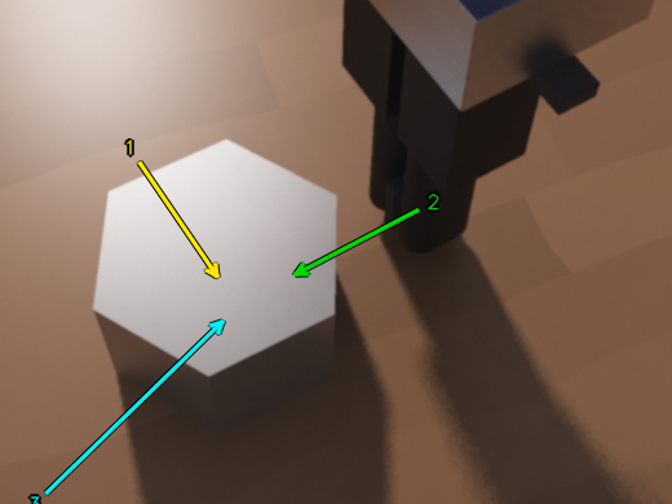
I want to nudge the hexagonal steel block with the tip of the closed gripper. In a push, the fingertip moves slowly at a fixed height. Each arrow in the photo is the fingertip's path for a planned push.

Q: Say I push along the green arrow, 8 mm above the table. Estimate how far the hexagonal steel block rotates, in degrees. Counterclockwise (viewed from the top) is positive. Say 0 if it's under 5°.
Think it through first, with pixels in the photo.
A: The push goes from [417, 210] to [295, 273].
In the photo, it goes mostly left.
The center of mass is at [223, 287]. Projected to the push's height, it's at [226, 308].
The push's line passes through the center of mass.
Pushing left, through the center of mass, slides it with almost no turn.
Answer: 0
